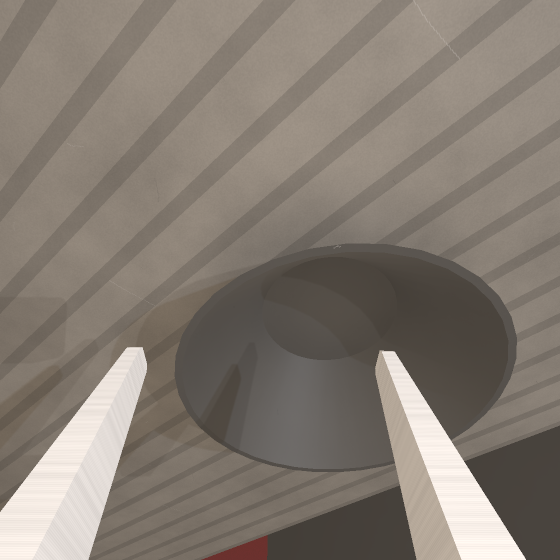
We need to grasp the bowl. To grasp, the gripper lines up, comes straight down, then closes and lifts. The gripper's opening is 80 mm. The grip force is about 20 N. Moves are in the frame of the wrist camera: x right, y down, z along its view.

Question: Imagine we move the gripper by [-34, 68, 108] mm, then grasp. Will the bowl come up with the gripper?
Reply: No
